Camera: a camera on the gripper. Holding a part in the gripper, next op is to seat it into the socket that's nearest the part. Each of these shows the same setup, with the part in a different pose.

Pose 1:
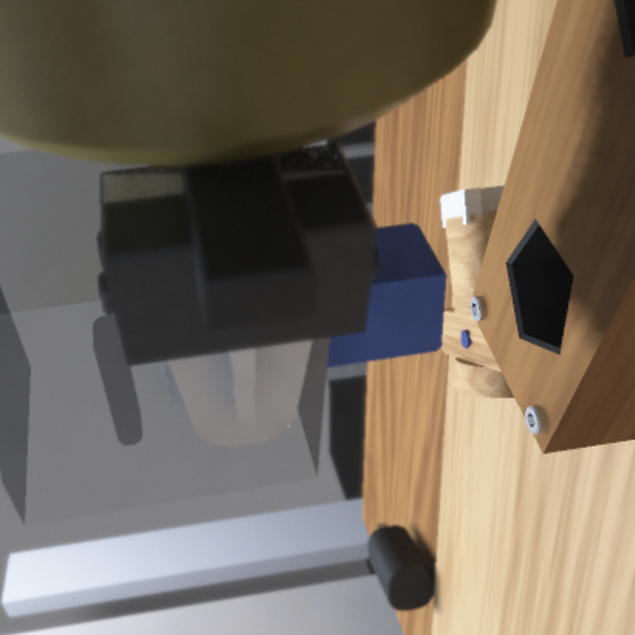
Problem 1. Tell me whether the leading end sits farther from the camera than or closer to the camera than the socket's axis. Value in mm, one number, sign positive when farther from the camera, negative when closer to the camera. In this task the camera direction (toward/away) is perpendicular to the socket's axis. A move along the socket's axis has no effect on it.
-3.4

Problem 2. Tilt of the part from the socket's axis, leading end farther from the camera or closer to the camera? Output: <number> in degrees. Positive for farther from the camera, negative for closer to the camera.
2

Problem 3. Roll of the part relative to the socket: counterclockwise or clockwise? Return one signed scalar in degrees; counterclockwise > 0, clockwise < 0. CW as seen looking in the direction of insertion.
2

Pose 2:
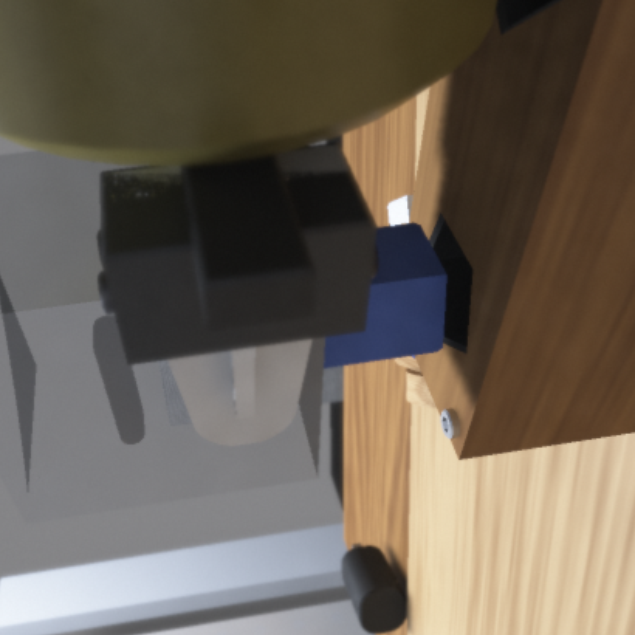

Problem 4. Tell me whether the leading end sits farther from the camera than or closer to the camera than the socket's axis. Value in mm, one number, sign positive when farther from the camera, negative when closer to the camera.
0.0

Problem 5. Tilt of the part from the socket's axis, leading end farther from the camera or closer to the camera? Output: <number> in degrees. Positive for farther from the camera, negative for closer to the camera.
0

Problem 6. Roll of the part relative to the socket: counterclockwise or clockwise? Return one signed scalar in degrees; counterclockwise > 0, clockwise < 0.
0
